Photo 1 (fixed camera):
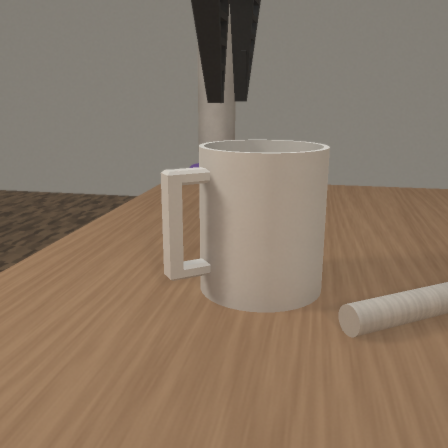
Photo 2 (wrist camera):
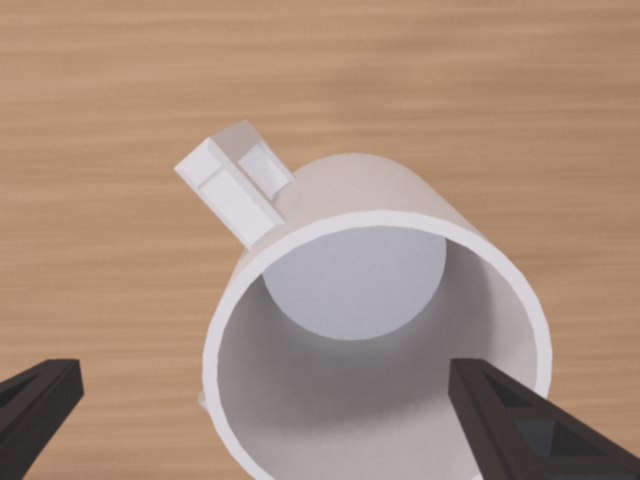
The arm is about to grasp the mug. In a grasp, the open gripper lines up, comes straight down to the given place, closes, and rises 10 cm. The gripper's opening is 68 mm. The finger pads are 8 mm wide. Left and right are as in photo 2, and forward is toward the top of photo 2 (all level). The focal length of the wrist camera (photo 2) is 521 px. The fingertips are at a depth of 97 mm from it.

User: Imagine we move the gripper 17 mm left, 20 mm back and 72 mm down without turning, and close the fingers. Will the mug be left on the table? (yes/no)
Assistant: no
